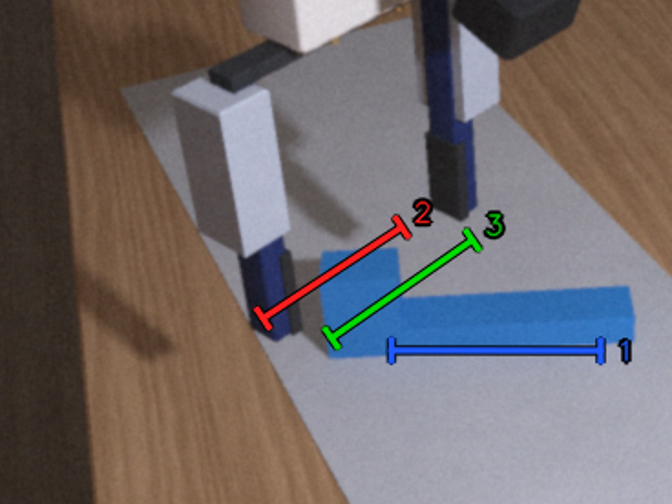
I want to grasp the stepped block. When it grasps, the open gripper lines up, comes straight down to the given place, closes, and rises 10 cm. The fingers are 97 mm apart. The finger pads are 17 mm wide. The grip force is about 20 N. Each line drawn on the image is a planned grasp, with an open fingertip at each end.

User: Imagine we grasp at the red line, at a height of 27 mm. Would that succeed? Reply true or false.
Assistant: false
